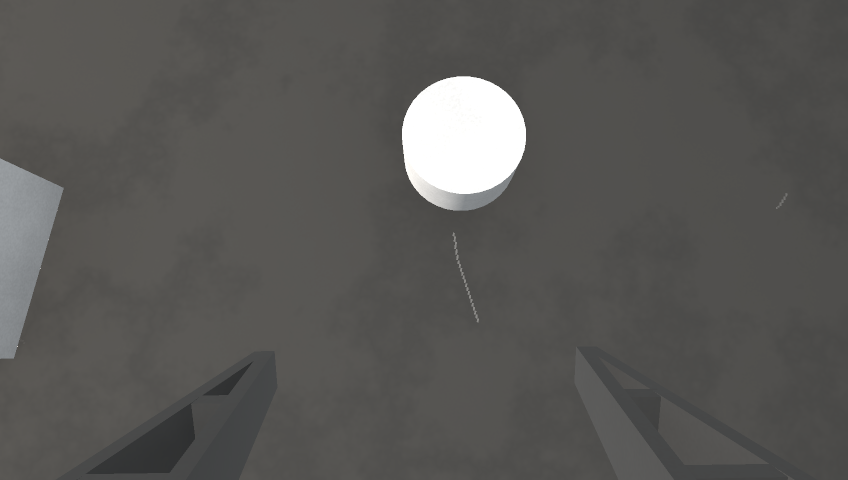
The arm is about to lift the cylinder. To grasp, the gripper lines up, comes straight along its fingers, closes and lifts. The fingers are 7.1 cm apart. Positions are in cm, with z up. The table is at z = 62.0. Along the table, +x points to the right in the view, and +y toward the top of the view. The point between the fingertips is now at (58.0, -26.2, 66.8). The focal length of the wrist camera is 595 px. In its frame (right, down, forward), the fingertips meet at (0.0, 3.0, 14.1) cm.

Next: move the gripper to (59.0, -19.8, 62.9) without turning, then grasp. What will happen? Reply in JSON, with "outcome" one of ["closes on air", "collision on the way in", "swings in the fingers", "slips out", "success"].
{"outcome": "success"}

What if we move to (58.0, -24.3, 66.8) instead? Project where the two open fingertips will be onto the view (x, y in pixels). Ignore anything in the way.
(279, 290) and (571, 286)

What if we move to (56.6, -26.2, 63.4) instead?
(257, 366) and (499, 363)

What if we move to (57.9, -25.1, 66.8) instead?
(271, 325) and (567, 320)

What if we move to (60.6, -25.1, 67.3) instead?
(385, 321) and (691, 317)

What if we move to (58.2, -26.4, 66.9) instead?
(282, 378) and (585, 374)

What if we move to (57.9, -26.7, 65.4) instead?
(284, 390) and (559, 386)
